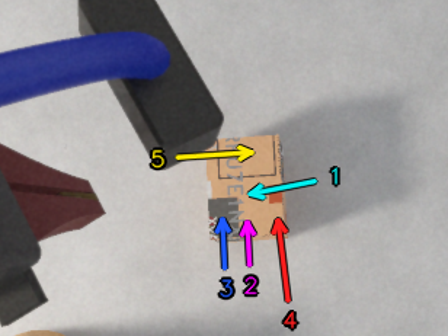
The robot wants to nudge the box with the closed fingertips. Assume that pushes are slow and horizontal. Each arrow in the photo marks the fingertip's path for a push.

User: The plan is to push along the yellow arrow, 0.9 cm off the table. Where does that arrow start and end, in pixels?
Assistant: From (177, 157) to (251, 152)

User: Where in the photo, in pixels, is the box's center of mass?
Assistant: (247, 190)

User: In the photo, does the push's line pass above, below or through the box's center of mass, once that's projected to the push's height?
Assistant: Above it

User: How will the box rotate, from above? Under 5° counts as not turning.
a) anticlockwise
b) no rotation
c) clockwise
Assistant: c
